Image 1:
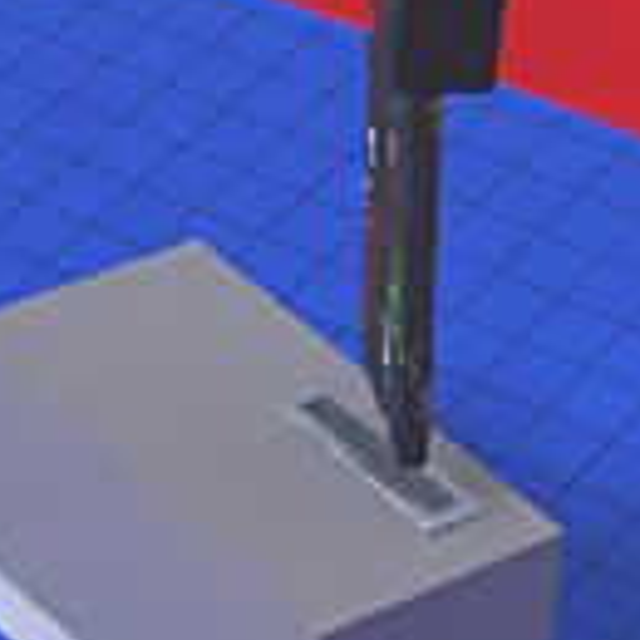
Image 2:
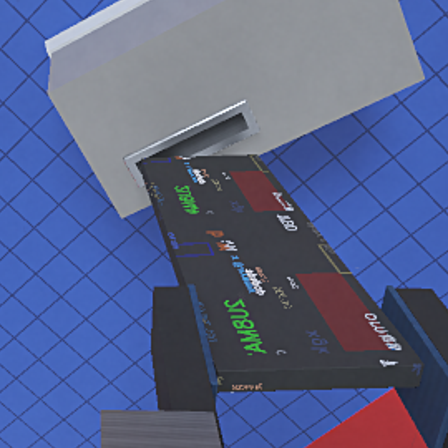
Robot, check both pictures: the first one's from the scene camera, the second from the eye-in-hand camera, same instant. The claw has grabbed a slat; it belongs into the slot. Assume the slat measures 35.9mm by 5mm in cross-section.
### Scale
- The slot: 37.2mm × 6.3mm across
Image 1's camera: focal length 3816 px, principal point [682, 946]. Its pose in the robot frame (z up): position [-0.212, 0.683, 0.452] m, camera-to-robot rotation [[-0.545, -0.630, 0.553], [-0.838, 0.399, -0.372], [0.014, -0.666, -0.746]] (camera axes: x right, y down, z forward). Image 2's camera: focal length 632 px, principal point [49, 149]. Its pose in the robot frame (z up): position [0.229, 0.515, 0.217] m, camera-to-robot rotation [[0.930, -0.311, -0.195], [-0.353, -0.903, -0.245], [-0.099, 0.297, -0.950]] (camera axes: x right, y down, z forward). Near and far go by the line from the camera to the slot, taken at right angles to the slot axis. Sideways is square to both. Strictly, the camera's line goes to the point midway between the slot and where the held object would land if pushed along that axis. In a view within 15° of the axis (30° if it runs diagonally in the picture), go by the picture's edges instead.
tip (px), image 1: [393, 408]
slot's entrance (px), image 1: [378, 453]
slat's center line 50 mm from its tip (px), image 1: [401, 148]
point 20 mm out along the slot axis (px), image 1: [386, 356]
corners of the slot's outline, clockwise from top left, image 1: [297, 404], [326, 393], [461, 502], [432, 514]
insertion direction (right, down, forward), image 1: [-0.12, 0.73, 0.68]
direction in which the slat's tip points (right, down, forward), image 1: [-0.08, 0.75, 0.66]
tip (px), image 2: [198, 163]
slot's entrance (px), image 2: [191, 146]
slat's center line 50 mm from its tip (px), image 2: [245, 247]
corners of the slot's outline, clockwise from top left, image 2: [134, 163], [241, 112], [249, 128], [143, 178]
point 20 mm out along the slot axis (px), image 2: [202, 173]
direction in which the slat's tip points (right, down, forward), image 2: [-0.01, -0.38, 0.92]
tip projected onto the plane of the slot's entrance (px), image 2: [194, 152]
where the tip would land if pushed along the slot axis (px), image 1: [390, 448]

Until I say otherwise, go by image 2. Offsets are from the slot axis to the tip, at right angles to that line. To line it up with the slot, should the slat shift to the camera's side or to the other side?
the camera's side

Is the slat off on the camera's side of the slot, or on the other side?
the other side

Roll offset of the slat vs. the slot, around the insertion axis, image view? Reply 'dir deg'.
cw 28

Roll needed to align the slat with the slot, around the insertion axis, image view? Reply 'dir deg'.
ccw 28

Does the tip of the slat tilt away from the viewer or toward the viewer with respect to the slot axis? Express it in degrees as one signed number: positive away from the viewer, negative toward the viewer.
+1

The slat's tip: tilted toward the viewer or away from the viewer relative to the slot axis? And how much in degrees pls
away, 1°

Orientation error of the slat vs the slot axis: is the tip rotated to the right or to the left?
left

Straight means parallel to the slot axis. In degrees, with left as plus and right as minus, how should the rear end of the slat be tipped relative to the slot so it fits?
+3°

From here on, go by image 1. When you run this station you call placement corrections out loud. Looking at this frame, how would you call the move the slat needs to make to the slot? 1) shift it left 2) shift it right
1

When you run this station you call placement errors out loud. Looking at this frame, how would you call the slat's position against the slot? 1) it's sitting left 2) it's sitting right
2
